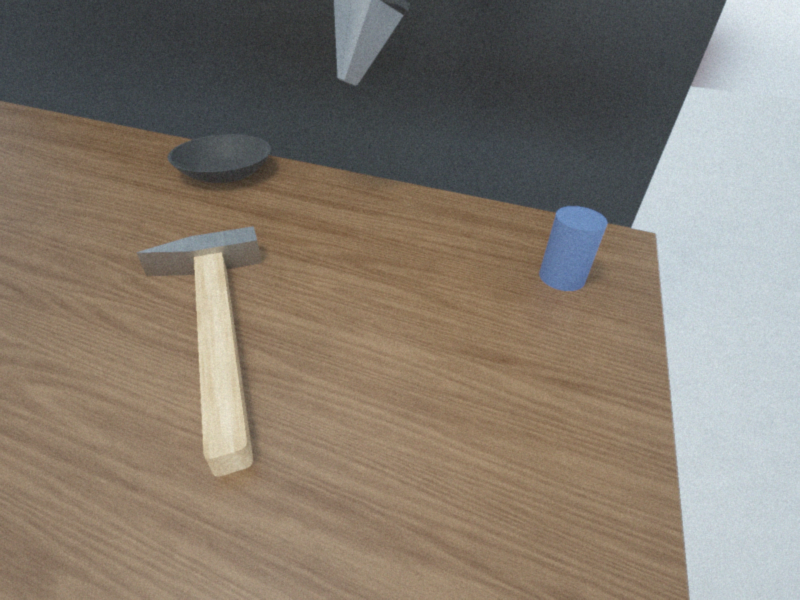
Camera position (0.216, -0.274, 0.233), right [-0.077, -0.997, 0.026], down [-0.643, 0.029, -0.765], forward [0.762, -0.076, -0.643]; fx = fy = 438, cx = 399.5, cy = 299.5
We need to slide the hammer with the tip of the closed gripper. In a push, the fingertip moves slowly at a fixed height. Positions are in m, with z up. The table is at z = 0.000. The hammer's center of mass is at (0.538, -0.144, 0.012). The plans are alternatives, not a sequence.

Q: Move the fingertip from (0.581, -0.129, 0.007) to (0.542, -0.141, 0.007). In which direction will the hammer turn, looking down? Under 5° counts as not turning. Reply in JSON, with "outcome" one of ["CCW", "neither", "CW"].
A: {"outcome": "neither"}

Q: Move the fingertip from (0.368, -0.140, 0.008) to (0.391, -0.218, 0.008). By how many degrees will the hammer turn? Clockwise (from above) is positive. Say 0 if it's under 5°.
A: -20

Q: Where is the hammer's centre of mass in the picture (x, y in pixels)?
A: (213, 261)
